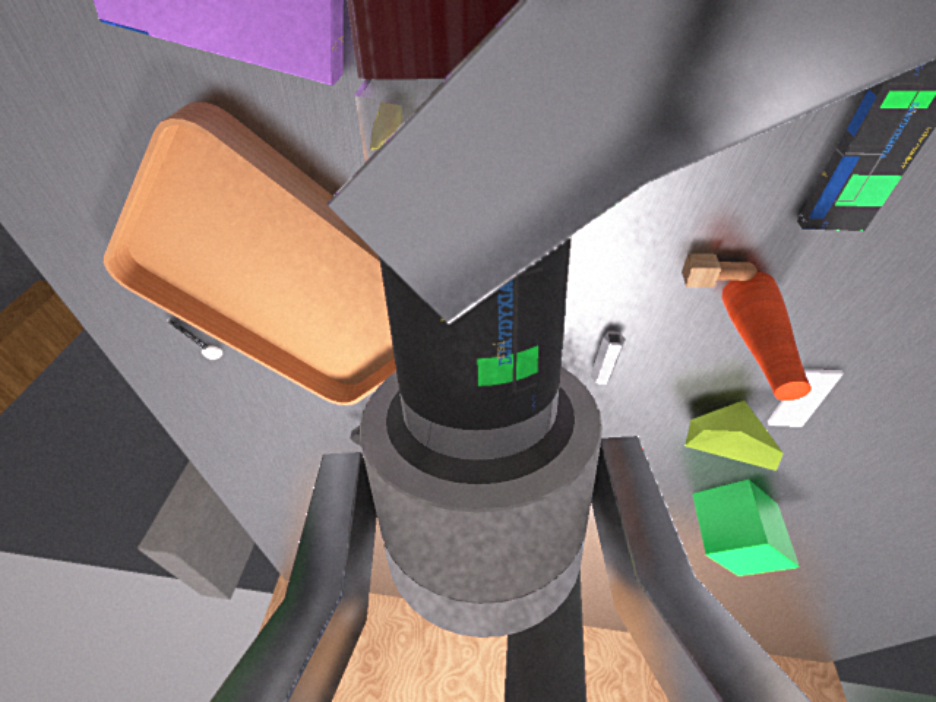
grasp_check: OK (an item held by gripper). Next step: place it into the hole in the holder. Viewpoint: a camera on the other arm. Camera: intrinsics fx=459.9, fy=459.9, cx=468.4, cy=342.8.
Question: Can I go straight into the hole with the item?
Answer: Yes. It's lined up and straight, so push it straight in.

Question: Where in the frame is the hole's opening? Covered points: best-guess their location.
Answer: (479, 410)

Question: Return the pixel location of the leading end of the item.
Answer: (479, 409)

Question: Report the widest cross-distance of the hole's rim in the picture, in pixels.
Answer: 188 px

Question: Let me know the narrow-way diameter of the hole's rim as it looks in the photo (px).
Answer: 126 px

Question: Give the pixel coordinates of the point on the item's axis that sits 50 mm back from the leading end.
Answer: (471, 166)

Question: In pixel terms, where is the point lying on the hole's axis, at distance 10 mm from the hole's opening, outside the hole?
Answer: (478, 372)

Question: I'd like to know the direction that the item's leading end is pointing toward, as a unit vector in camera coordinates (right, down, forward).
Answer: [0.04, 0.84, 0.54]

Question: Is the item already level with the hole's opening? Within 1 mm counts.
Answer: Yes

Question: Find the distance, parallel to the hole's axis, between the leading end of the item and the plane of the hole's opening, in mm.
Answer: 0.2 mm

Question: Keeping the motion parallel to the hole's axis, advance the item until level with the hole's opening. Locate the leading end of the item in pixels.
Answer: (479, 410)

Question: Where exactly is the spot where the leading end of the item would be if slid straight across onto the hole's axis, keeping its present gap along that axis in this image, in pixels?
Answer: (479, 409)
